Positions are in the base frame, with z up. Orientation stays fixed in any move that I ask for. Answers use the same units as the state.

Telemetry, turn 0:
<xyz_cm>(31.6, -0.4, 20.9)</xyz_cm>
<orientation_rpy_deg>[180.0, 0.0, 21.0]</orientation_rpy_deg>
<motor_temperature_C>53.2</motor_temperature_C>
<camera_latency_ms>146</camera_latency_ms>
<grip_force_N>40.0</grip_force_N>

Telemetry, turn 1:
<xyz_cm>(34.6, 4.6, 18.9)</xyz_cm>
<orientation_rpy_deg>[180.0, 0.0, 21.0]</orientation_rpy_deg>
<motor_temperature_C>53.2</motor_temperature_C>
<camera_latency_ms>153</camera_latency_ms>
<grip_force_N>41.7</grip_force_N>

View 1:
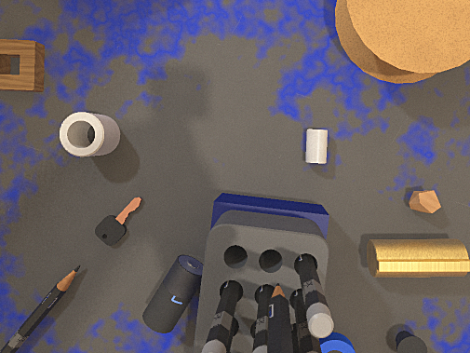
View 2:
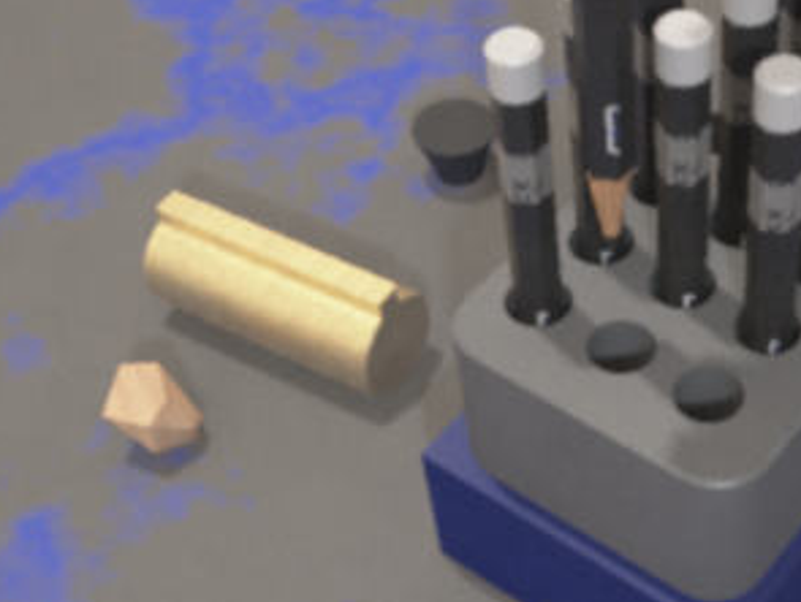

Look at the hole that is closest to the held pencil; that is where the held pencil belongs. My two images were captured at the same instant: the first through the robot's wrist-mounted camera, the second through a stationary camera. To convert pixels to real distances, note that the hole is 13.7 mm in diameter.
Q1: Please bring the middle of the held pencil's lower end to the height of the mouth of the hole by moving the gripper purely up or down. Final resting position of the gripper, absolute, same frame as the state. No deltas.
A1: (34.6, 4.6, 16.9)
